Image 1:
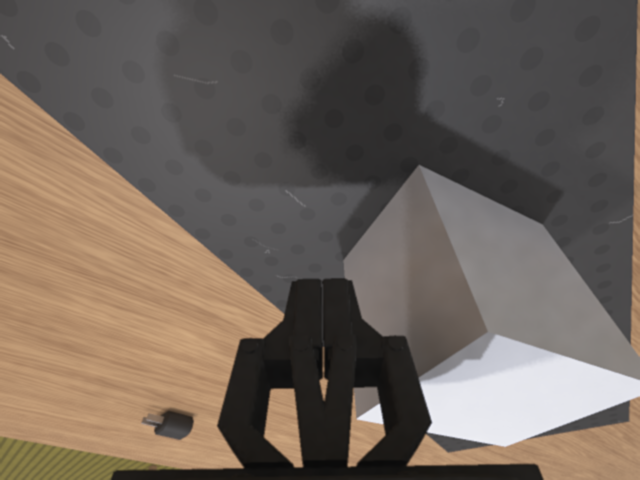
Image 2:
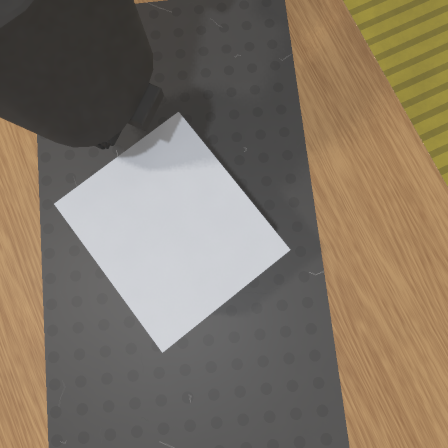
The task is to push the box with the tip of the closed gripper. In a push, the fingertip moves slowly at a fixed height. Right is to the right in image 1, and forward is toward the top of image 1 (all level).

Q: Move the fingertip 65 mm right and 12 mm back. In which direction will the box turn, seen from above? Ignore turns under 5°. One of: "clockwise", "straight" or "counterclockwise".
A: clockwise
